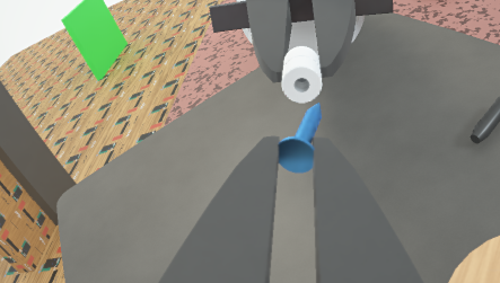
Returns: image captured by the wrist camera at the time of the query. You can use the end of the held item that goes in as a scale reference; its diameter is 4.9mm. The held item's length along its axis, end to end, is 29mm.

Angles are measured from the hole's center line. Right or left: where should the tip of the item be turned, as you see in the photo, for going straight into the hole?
left

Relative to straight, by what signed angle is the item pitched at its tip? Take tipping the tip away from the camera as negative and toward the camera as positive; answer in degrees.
+5°

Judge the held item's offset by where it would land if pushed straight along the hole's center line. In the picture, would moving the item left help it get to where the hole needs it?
Yes

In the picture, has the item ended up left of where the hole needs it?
No
